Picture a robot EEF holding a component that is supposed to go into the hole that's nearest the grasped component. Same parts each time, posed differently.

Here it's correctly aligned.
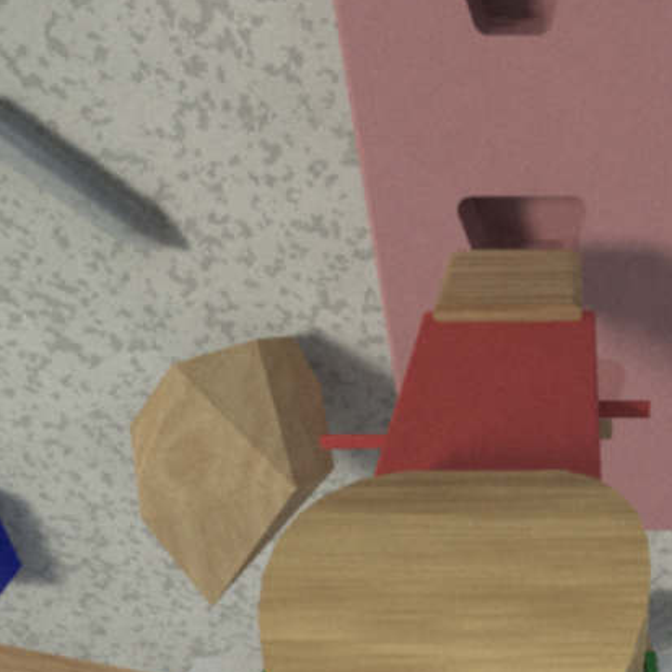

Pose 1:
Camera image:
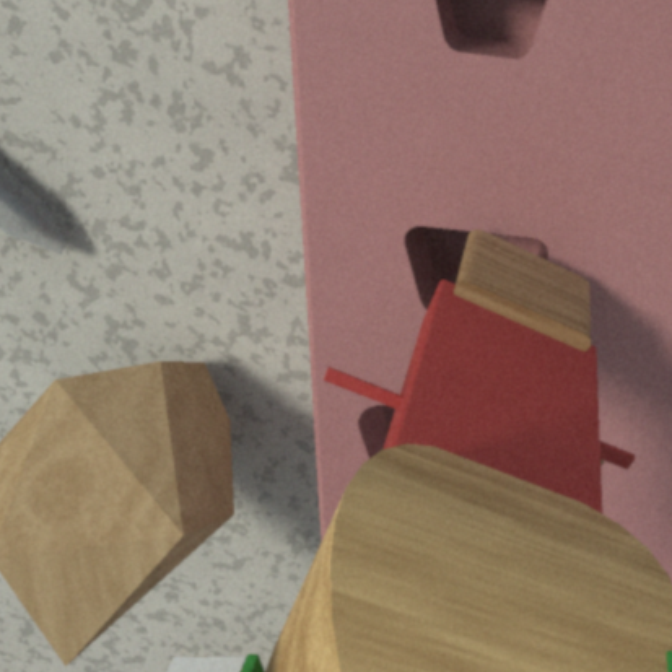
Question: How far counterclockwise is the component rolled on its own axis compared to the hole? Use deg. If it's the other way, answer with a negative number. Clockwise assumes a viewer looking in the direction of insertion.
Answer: -20

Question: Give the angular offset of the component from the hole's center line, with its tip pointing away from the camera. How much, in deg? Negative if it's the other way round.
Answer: -4

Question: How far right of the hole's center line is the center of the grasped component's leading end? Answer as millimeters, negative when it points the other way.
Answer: 7.2

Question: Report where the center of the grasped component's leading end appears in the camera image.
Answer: (517, 285)

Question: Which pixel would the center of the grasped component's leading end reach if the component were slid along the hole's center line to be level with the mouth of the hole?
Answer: (517, 280)

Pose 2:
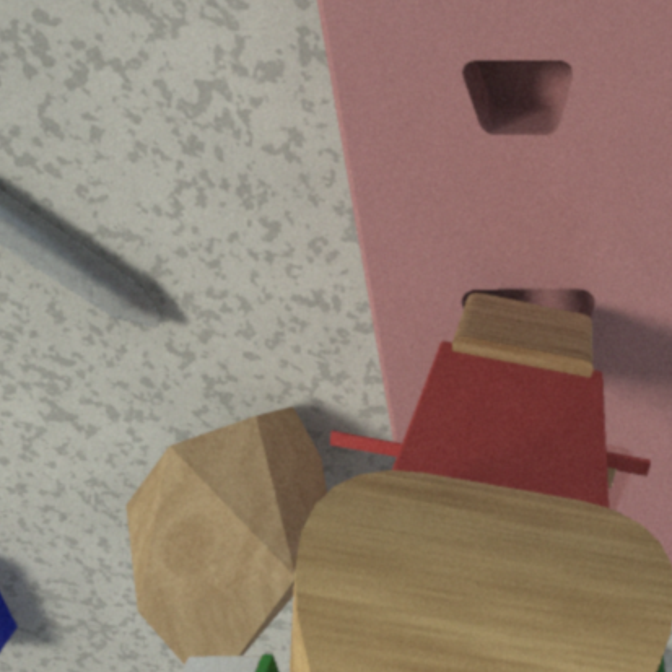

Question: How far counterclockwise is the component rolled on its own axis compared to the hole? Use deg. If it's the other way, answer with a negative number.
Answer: -12

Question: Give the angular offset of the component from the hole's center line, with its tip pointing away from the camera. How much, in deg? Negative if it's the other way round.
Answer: 7

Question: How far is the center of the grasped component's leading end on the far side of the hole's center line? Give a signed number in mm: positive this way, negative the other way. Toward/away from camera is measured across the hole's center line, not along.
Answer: -1.9

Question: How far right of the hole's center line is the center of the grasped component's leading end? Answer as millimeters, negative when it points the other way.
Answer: -0.6

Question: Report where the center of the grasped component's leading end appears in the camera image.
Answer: (525, 337)

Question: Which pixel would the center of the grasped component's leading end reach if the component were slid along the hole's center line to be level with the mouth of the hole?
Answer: (527, 318)
